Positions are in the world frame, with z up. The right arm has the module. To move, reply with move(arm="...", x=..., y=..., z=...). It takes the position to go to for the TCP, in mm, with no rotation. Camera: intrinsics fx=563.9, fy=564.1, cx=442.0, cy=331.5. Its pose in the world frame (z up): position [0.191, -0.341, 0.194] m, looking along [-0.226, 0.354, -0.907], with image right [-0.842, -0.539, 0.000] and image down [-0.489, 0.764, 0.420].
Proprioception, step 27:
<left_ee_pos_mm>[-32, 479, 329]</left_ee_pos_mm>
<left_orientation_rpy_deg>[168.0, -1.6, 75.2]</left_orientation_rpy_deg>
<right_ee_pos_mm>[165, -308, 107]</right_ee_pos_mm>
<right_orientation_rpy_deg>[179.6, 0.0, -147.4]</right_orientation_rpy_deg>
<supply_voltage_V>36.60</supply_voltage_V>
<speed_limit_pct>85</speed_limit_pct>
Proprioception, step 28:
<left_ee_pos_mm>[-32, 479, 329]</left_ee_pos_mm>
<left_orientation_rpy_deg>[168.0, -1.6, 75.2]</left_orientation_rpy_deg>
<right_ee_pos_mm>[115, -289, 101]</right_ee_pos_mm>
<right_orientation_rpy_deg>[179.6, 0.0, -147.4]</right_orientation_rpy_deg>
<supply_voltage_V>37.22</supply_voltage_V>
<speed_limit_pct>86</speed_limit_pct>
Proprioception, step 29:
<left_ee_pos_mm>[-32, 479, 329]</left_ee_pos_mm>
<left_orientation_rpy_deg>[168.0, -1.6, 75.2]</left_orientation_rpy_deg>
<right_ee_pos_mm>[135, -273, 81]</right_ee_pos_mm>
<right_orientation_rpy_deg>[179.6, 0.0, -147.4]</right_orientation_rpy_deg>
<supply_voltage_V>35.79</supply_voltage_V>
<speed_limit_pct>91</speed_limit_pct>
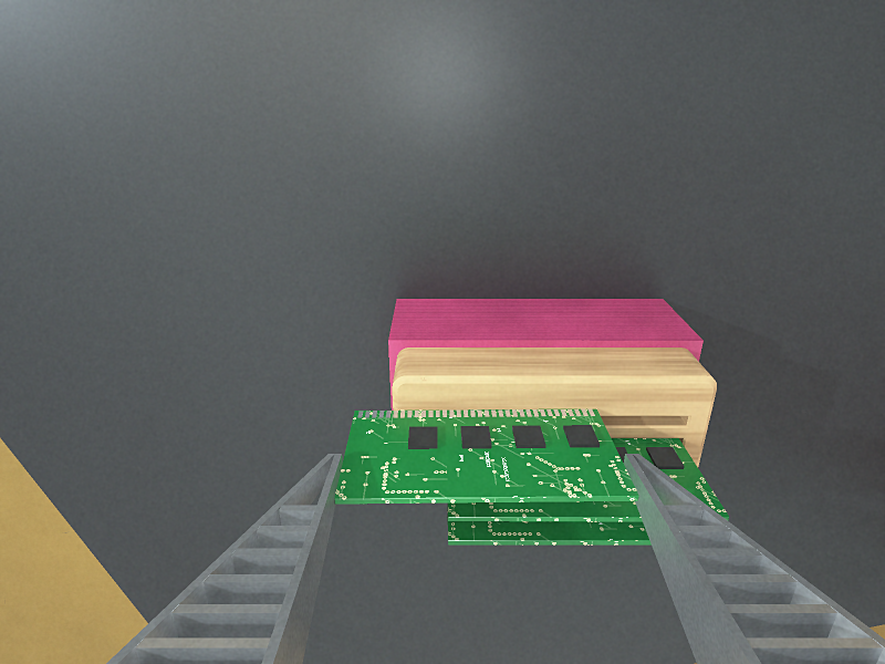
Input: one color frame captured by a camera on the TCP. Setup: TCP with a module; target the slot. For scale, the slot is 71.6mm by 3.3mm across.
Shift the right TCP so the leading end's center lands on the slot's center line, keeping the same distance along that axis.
move(arm="right", x=110, y=-284, z=81)
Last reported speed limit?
91%
